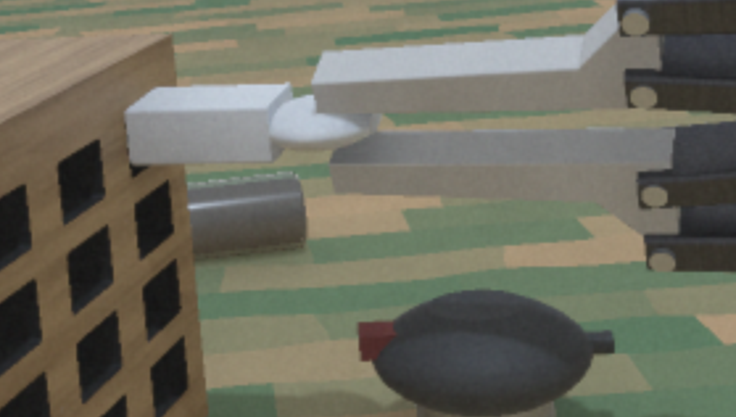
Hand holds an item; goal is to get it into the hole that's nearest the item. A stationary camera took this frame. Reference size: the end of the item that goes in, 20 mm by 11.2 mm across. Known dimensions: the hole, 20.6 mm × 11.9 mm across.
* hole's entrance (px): [146, 138]
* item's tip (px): [142, 125]
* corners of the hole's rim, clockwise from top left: [125, 121], [161, 99], [166, 155], [131, 180]
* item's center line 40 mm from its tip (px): [339, 121]
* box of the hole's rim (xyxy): [125, 99, 166, 180]
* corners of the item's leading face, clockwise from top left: [124, 111], [154, 88], [159, 139], [130, 164]
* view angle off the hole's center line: 69 deg
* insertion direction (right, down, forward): [-0.92, 0.04, 0.38]
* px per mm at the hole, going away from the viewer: 1.8
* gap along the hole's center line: 0.6 mm
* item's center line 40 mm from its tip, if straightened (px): [336, 122]
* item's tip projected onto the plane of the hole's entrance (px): [139, 125]
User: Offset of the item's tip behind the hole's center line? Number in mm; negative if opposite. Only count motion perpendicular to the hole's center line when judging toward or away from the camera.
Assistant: -3.7
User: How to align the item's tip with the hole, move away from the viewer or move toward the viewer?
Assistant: away
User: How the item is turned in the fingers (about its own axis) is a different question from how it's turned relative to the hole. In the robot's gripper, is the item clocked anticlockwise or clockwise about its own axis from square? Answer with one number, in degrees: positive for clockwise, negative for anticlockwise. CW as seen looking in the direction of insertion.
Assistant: 21
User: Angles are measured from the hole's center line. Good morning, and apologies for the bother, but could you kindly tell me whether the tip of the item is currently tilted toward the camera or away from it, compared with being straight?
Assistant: Toward
